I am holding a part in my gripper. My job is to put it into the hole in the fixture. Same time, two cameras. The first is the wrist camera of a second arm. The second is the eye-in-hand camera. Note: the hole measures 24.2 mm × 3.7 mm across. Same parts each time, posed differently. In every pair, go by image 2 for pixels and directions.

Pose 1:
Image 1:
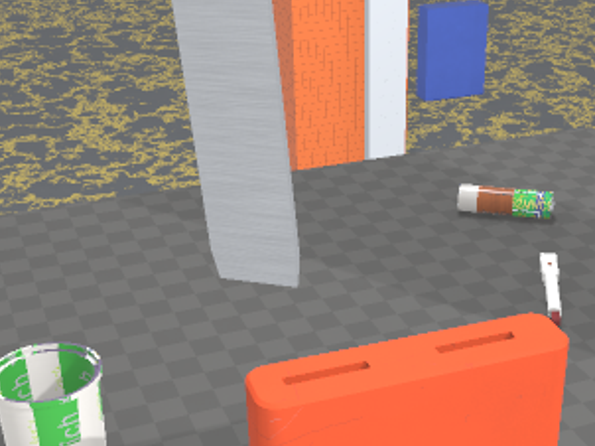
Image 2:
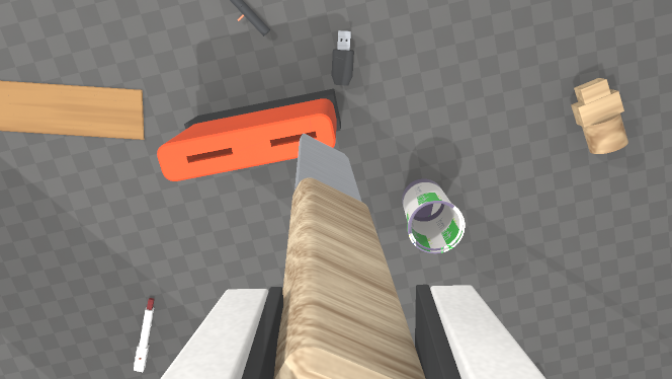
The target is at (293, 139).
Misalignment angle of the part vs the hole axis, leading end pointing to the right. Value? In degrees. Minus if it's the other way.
-3.9
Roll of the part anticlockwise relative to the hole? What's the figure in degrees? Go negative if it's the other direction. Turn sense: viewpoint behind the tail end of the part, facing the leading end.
-39.6
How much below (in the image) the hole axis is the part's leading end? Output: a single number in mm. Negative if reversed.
-5
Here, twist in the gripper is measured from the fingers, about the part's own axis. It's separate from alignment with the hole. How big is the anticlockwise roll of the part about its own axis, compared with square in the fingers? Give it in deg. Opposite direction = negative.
-29.3
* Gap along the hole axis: 32 mm

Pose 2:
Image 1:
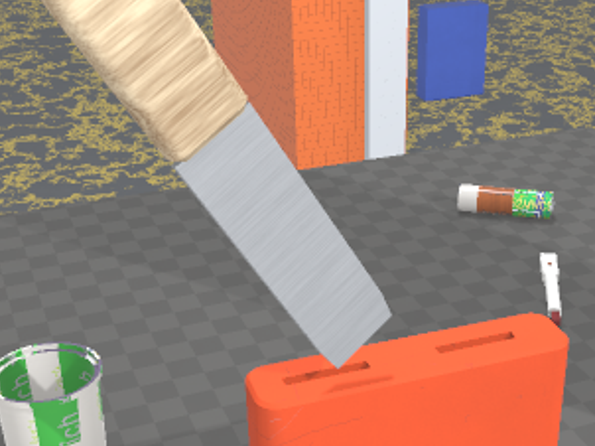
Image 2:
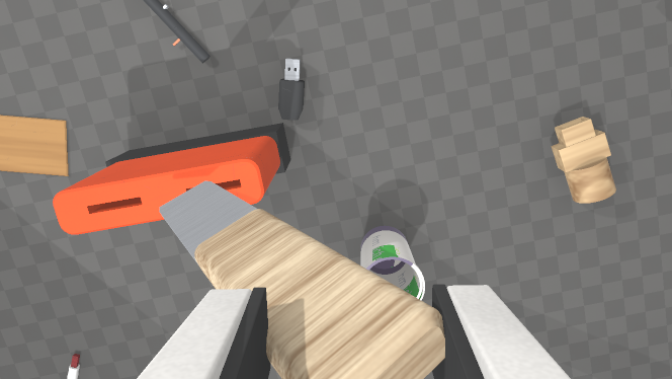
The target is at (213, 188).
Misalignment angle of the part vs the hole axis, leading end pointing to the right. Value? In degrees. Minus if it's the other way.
-29.6
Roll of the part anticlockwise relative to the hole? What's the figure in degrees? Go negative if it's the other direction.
+14.6
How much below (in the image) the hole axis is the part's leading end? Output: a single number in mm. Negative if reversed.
0
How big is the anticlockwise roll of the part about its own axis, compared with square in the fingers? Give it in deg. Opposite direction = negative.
+25.6
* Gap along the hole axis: 9 mm

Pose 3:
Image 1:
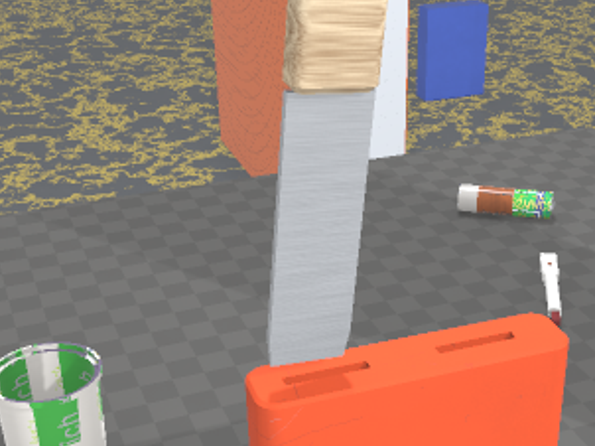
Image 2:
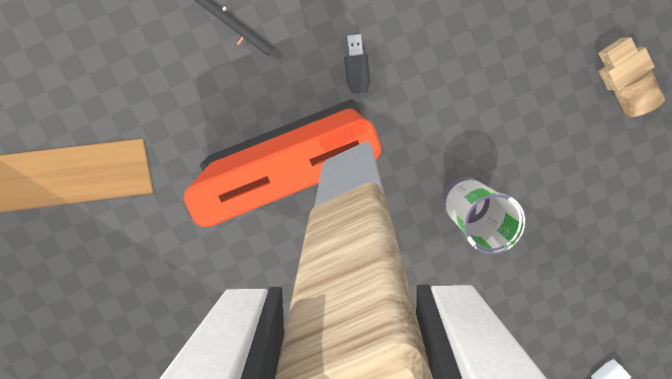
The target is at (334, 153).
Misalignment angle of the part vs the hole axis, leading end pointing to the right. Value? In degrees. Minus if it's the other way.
+5.7
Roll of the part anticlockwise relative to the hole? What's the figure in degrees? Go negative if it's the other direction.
+4.5
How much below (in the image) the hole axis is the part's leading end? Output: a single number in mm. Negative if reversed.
-2
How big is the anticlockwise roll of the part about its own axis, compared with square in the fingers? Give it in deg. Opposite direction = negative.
+24.6
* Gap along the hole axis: 5 mm

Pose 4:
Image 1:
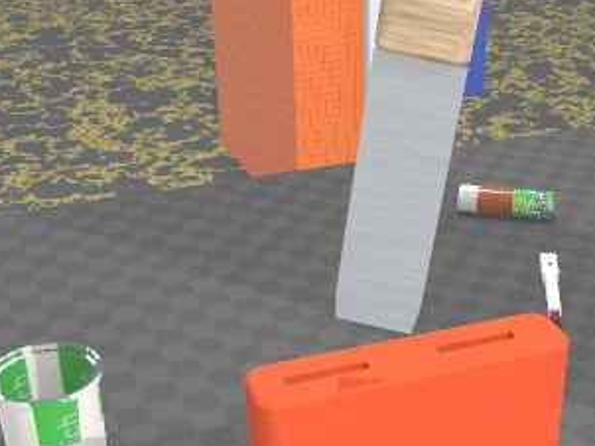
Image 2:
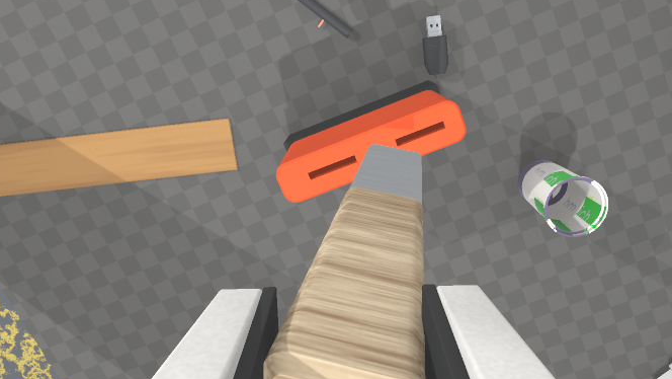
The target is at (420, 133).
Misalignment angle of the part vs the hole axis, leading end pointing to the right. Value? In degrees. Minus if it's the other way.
+8.5
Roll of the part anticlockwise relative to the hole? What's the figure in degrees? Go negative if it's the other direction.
-30.9
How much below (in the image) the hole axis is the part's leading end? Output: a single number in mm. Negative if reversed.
+5
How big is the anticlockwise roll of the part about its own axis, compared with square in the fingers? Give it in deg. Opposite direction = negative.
-10.1
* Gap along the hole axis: 12 mm

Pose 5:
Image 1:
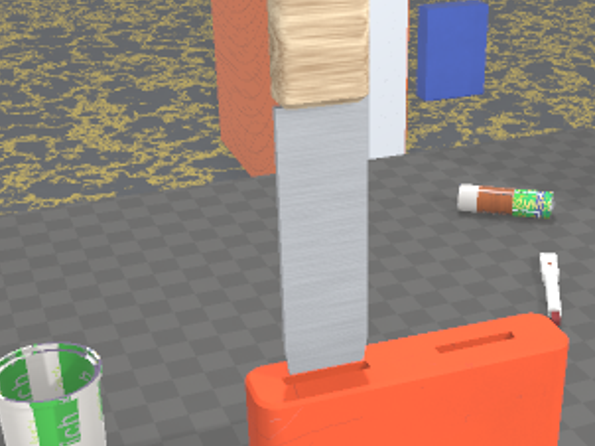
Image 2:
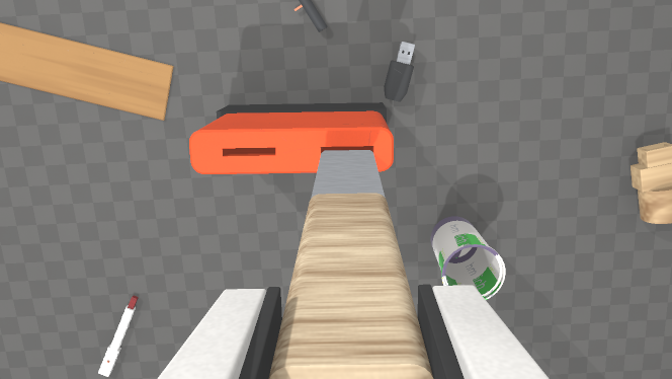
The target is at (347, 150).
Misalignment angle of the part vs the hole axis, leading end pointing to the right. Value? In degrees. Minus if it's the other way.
0.0
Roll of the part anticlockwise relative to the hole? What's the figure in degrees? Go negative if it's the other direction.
0.0
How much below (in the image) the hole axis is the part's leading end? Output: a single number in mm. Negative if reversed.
0
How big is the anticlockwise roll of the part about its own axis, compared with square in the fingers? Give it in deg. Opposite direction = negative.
0.0
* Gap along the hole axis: 2 mm

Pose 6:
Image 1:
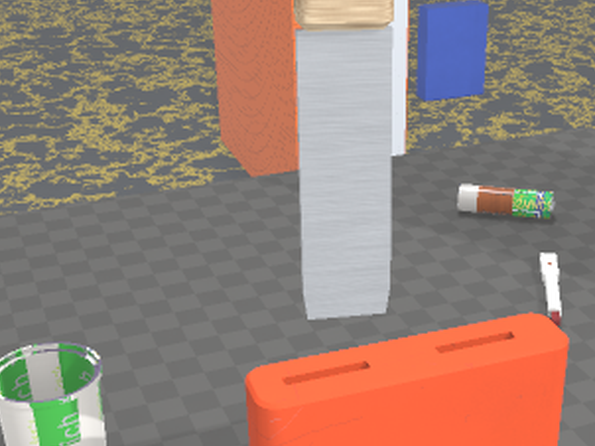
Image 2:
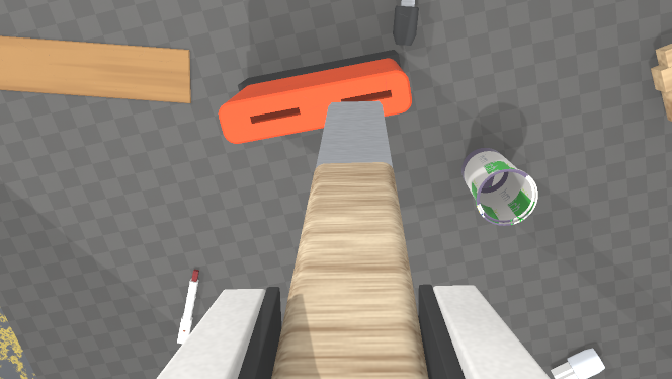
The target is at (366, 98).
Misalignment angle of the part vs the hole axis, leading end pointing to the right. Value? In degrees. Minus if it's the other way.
+0.8
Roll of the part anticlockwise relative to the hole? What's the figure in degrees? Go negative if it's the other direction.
-9.0
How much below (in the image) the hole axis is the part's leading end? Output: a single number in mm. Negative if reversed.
-2
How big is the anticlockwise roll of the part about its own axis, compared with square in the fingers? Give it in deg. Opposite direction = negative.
+1.2
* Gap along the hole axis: 18 mm
